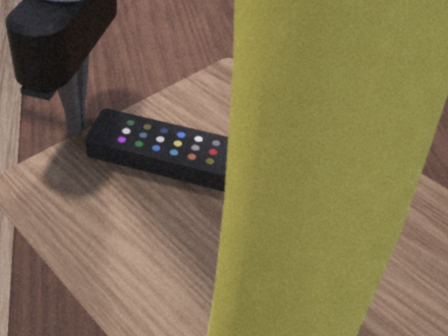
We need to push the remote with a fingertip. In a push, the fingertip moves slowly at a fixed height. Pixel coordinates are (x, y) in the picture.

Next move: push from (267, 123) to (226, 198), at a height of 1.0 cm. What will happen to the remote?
It slides, and turns clockwise by about 40° (seen from above).
